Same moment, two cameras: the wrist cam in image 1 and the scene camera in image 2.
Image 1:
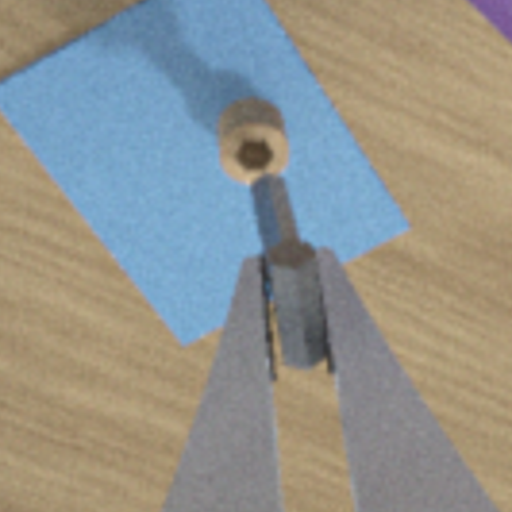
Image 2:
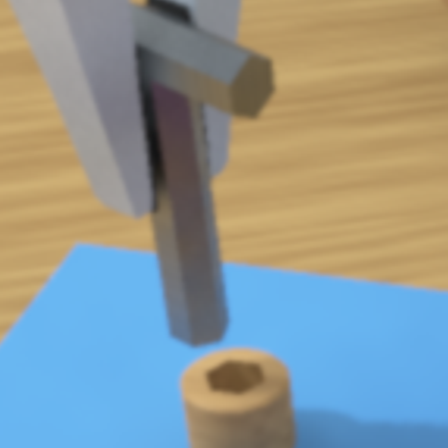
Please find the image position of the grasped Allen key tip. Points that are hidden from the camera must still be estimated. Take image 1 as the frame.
(267, 188)
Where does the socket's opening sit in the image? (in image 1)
(254, 155)
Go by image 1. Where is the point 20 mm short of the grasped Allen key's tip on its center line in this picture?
(285, 262)
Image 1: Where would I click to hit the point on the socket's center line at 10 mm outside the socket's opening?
(258, 190)
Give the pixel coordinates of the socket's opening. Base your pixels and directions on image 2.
(235, 376)
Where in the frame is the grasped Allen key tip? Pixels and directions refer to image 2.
(200, 331)
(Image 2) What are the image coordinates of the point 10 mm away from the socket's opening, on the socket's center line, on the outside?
(225, 301)
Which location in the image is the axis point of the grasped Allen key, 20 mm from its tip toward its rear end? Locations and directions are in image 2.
(177, 176)
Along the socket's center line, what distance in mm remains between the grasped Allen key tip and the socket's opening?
5.7 mm
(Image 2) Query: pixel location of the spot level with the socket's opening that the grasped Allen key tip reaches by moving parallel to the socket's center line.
(206, 374)
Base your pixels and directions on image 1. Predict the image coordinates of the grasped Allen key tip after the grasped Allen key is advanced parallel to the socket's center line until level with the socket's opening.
(265, 168)
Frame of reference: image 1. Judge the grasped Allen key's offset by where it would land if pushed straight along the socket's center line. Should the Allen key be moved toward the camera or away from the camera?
toward the camera
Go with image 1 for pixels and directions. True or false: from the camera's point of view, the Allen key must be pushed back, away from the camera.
False
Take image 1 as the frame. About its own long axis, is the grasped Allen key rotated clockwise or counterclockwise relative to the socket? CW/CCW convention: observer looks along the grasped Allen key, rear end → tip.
Clockwise
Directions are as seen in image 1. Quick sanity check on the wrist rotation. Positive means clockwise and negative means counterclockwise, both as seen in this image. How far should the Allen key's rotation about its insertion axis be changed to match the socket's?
-24°
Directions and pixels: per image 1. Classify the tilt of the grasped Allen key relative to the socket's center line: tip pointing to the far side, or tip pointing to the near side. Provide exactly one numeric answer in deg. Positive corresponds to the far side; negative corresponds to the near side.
+3
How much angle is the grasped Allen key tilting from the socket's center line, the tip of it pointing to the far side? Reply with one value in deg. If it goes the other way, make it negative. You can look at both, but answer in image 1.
+3
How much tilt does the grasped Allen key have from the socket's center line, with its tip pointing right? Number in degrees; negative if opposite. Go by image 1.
-3
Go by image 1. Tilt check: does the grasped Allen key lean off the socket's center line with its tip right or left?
Left
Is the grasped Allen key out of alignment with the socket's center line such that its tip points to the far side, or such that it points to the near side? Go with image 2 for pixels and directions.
Far side
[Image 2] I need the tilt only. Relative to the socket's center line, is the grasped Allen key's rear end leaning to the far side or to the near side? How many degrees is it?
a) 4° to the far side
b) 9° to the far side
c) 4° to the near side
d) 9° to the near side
c
